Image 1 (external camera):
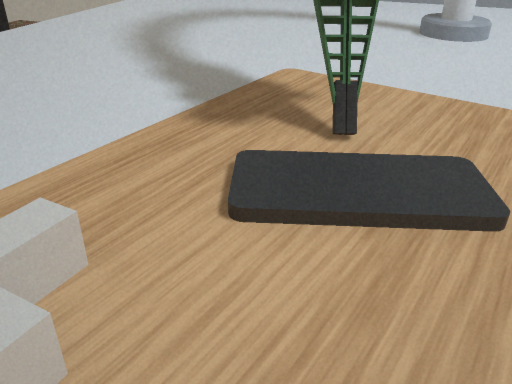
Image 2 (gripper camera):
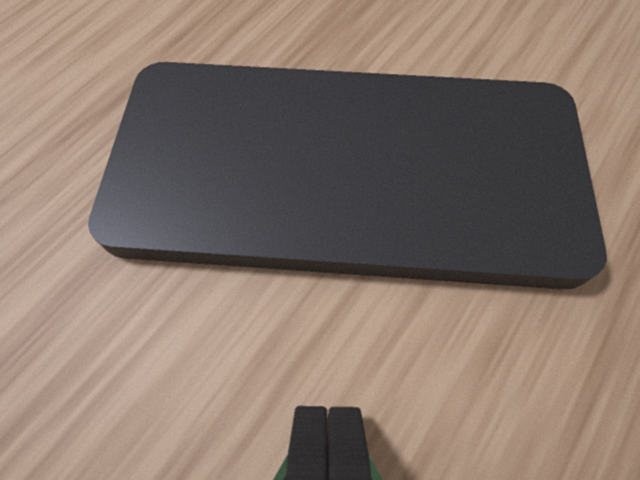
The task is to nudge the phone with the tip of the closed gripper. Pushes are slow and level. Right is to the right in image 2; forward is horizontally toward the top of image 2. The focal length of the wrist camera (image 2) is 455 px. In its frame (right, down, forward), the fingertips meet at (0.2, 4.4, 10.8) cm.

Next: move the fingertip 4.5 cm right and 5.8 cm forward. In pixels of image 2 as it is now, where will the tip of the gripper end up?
(479, 207)

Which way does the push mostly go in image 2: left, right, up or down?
up

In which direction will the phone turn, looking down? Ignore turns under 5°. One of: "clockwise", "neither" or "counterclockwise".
counterclockwise

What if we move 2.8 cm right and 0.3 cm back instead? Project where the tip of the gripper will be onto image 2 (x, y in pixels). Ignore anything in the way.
(446, 438)
